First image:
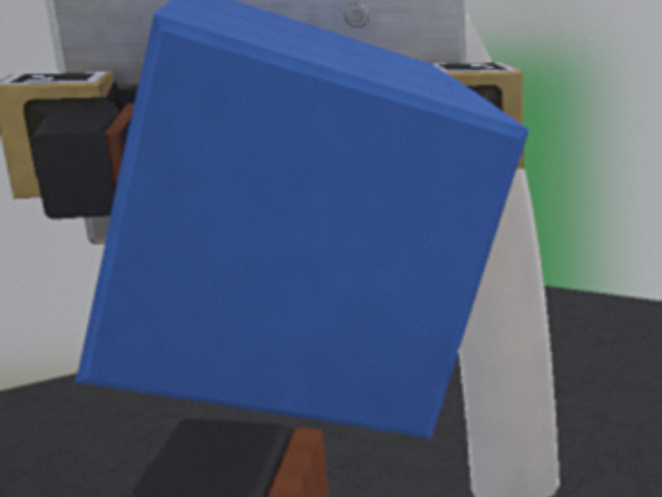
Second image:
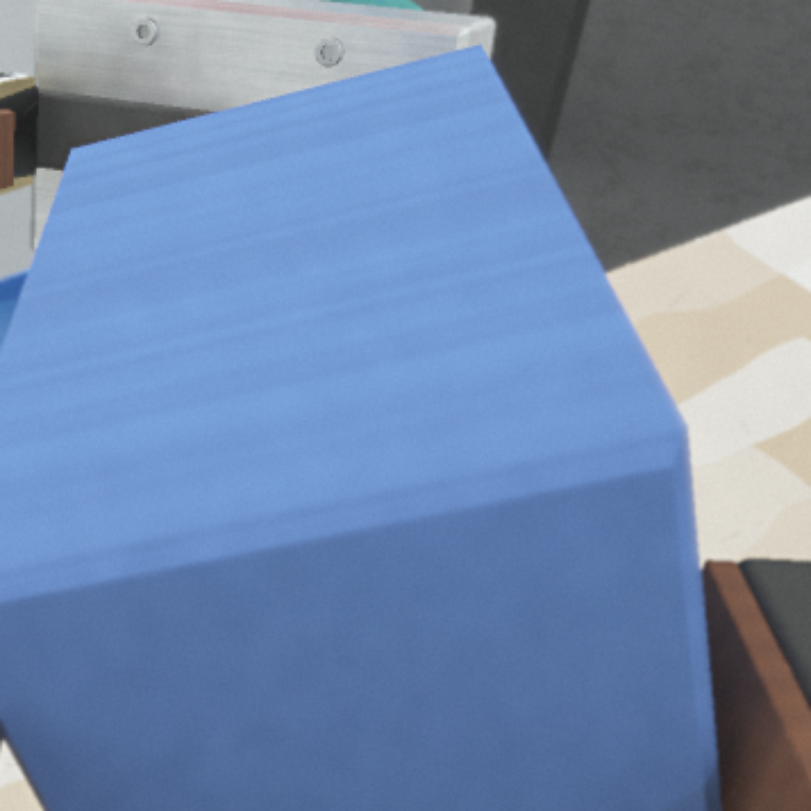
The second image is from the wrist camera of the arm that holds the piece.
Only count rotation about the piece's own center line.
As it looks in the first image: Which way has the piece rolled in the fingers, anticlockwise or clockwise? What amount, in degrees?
clockwise, 18.9 degrees

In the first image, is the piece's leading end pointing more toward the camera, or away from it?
toward

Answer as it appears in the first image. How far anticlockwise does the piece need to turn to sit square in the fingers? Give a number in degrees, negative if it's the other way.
18.9
